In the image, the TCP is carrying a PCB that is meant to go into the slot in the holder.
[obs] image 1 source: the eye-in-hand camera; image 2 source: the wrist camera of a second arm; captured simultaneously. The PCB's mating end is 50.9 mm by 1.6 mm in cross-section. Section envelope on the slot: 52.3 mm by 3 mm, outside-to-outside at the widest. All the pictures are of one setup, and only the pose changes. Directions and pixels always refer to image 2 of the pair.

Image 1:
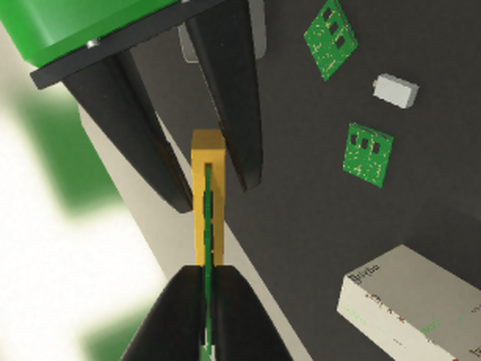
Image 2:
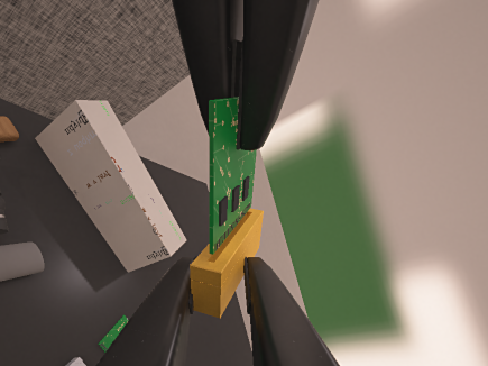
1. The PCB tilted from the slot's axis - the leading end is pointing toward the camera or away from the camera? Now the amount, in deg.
0.0 deg

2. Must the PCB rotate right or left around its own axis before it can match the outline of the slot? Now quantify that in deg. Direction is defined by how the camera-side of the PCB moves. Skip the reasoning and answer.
0.0 deg
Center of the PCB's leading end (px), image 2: [233, 226]
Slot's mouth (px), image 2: [233, 232]
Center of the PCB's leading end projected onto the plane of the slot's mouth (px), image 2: [233, 232]

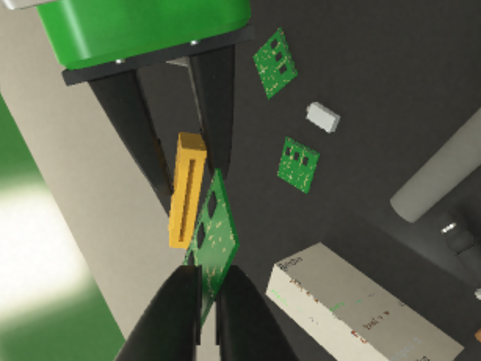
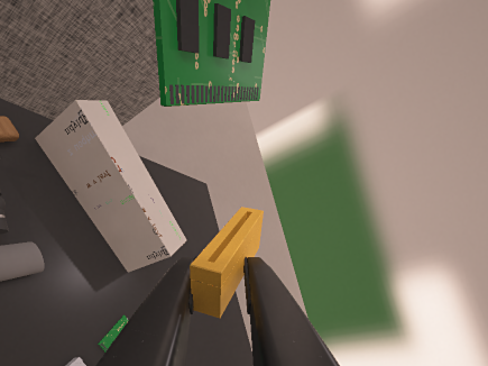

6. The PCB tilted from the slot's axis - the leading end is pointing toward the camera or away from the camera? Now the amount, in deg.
0.2 deg toward

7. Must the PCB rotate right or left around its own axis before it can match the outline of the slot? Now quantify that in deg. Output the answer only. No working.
8.6 deg right
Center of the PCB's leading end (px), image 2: [221, 102]
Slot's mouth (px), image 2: [233, 232]
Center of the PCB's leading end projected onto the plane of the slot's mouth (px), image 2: [218, 254]

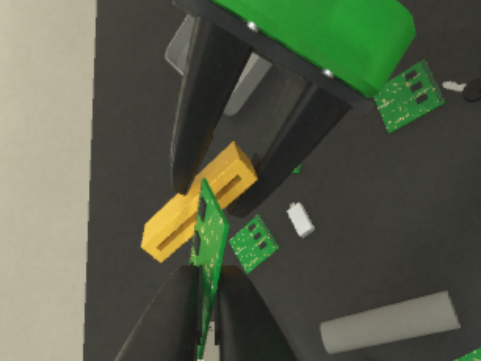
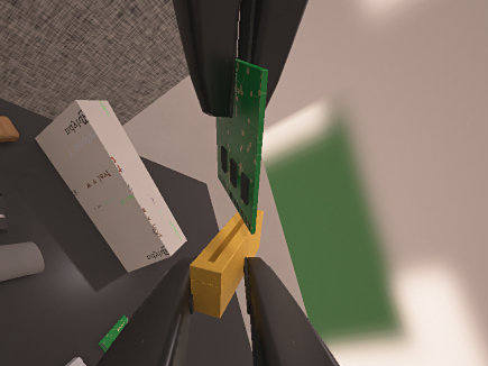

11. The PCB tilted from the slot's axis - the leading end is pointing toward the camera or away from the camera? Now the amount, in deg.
8.0 deg away

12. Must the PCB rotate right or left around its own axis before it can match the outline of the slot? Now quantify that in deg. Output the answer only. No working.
36.6 deg left
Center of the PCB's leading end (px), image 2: [233, 201]
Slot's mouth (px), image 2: [233, 232]
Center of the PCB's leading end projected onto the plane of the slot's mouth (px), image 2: [232, 229]

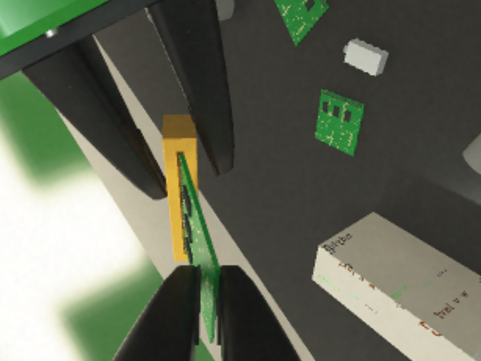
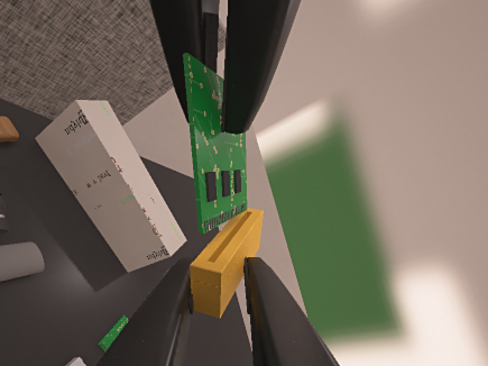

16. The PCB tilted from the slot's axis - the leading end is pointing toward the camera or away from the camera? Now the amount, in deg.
14.7 deg toward

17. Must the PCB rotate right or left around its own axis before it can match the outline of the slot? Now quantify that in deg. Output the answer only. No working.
0.0 deg
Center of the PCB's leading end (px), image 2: [227, 219]
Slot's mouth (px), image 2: [233, 232]
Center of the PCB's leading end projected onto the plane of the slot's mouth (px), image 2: [227, 240]

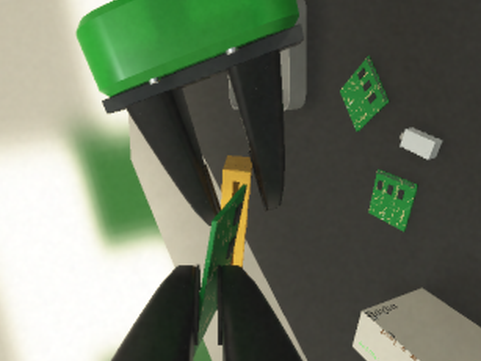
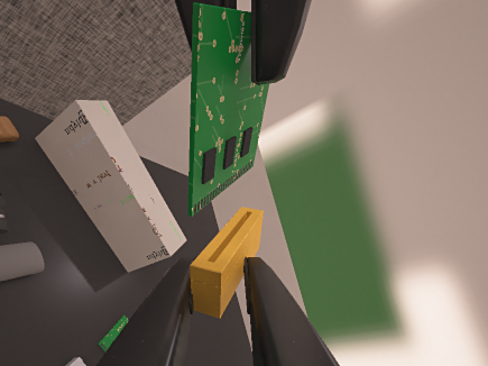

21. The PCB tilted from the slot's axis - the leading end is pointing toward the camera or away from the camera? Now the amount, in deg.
8.7 deg away

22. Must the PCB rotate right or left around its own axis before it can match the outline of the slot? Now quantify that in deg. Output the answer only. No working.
6.1 deg right
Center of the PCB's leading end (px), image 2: [225, 187]
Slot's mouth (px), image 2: [233, 232]
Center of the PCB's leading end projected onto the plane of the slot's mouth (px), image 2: [223, 238]
